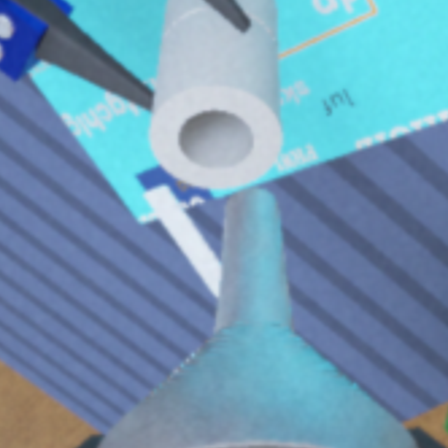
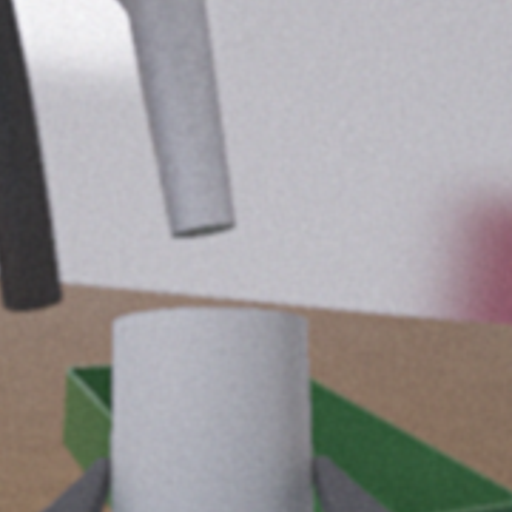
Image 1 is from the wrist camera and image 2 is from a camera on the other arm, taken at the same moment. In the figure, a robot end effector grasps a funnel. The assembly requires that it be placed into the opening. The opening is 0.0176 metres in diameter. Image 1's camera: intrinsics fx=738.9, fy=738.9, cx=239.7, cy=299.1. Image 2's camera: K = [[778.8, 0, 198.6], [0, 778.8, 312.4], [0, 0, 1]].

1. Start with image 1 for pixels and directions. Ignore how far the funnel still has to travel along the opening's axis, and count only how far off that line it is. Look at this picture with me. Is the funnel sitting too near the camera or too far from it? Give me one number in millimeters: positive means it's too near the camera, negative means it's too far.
-4 mm
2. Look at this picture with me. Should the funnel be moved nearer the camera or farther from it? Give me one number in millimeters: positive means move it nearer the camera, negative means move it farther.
+4 mm
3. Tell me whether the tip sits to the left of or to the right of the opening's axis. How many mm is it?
8 mm right
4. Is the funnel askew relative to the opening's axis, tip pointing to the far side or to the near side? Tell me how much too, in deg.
10° to the far side
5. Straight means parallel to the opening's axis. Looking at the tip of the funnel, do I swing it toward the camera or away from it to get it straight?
Toward
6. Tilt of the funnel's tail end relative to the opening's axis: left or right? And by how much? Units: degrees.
0°
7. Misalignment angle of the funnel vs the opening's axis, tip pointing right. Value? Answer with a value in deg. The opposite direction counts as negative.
0
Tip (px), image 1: (252, 209)
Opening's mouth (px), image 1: (215, 140)
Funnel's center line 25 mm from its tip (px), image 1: (253, 284)
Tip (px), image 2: (203, 231)
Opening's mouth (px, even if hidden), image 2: (210, 323)
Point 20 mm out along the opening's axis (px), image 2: (208, 201)
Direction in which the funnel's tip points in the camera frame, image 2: [0.16, 0.98, -0.07]
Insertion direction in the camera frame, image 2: [0.01, 0.99, -0.16]
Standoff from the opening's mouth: 18 mm
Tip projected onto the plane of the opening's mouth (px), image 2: (204, 331)
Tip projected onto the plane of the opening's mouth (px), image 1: (252, 155)
